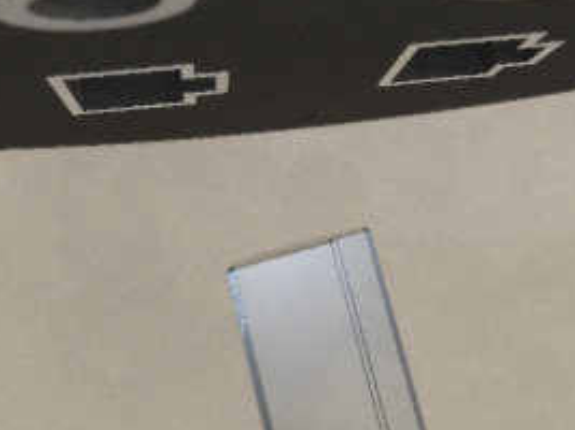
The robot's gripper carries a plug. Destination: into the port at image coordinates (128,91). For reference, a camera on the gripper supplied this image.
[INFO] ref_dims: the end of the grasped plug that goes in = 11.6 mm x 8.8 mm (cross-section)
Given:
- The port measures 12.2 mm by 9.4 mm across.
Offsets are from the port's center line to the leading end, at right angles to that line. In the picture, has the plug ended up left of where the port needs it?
No
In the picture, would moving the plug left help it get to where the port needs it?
Yes
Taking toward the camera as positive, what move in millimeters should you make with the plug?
-1.3 mm
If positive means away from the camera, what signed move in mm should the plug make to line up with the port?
+1.3 mm
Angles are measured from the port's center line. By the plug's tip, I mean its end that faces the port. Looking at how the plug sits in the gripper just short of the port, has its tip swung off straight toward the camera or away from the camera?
Its tip has swung 3° toward the camera.
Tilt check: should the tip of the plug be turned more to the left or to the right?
right
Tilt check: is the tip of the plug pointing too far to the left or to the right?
left
